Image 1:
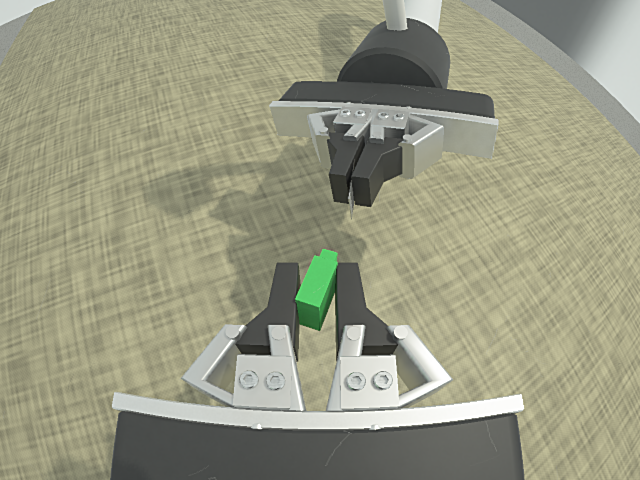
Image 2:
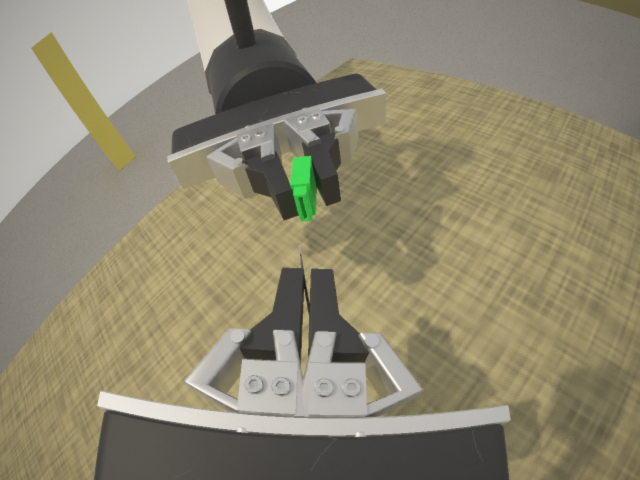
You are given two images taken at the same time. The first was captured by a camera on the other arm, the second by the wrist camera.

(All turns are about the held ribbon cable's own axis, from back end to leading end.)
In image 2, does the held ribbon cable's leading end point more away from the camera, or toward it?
away
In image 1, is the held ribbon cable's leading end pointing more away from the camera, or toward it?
toward
